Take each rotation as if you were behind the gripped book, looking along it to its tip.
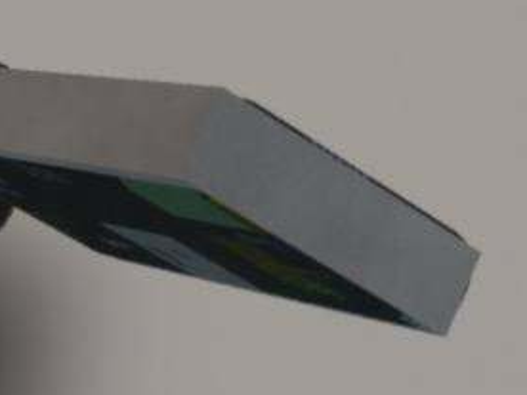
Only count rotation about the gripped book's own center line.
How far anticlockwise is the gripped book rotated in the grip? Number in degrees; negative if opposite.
18.8
